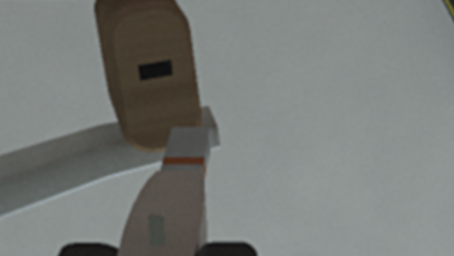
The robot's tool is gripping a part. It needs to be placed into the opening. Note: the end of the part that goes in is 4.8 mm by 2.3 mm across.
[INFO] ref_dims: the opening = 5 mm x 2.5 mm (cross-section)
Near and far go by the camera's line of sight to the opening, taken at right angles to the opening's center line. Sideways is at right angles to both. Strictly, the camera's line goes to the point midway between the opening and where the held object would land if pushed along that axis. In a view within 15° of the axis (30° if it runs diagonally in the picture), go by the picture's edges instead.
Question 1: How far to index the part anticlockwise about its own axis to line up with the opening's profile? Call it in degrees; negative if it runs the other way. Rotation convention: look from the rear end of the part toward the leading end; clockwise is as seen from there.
4
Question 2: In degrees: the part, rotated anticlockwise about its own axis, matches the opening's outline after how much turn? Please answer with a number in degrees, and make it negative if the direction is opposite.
4
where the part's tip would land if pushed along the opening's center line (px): (154, 59)
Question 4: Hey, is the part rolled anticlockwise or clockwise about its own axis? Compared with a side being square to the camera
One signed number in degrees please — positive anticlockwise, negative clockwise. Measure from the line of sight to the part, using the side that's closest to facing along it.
16
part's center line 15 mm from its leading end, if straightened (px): (218, 186)
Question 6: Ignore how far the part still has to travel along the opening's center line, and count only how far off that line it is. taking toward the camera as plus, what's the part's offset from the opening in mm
+1.6 mm
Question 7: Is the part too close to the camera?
Yes.
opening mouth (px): (155, 70)
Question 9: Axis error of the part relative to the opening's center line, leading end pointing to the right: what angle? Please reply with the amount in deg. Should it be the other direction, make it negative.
17
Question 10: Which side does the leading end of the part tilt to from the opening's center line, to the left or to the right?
right
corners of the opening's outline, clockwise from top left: (137, 65), (171, 59), (173, 75), (140, 81)
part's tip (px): (192, 134)
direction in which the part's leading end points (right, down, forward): [0.00, -0.45, 0.89]
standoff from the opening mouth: 29.1 mm
